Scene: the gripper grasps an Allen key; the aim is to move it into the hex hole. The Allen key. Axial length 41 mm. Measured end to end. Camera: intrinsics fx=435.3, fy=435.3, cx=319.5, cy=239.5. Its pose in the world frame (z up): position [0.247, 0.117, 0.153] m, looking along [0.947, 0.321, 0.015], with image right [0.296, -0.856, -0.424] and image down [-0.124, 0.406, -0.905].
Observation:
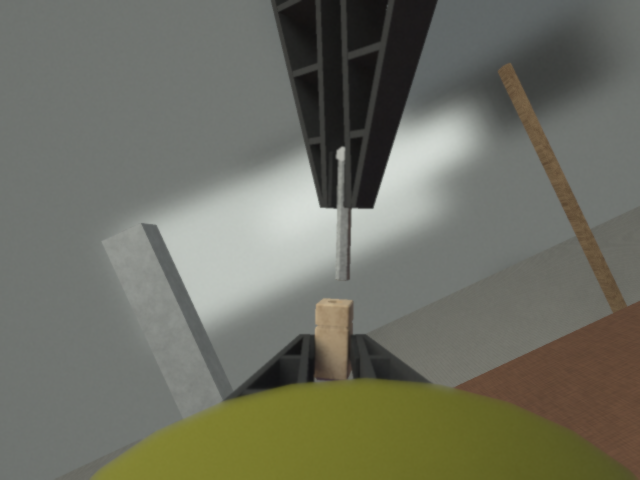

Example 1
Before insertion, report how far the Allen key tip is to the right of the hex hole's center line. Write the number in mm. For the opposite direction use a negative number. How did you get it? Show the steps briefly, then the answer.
Tip at [342, 279], hex hole at [335, 301]
Gap along the axis ≈ 7.4 mm
Pushed straight in, it lands at [341, 303]
Its miss has a component of 6.6 px to the right
Scale that way ≈ 3.19 px/mm
Offset = 6.6 / 3.19 = 2.1 mm
Answer: 2.1

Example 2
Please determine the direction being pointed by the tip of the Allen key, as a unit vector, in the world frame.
[-0.10, 0.44, -0.89]

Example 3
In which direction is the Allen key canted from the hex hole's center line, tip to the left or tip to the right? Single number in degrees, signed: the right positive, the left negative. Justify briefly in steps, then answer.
Tip at [342, 279]
20 mm back along its center line: [344, 215]
If it were straight, that would be at [344, 215]
The difference has a component of 0.0 px to the right
At about 3.25 px/mm, that's 0.0 / 3.25 = 0.0 mm
Its tail end leans asin(0.0 / 20) = 0° that way
Answer: 0

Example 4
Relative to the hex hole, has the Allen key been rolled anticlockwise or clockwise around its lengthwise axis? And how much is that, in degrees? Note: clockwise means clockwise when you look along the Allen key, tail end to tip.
Hard to tell from this view: probably between 36 degrees clockwise and 4 degrees clockwise. I'd look again from closer, or from another side.

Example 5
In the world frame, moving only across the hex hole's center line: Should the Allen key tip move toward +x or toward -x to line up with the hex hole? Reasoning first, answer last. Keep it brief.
Move to the right ≈ -2.1 mm, along [0.25, -0.86, -0.45]
Move further from the camera ≈ 3.0 mm, along [0.96, 0.27, 0.03]
x: -2.1 × 0.25 + 3.0 × 0.96 = 2.4 mm
Answer: +x

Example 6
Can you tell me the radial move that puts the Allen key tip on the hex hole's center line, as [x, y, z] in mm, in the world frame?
[2.4, 2.6, 1.0]
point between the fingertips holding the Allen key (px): [346, 208]
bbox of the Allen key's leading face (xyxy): [335, 279, 349, 280]
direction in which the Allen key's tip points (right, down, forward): [-0.03, 1.00, 0.04]
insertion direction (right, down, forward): [-0.03, 1.00, 0.04]
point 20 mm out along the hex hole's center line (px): [337, 238]
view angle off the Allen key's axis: 83 degrees
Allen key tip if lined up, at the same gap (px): [335, 278]
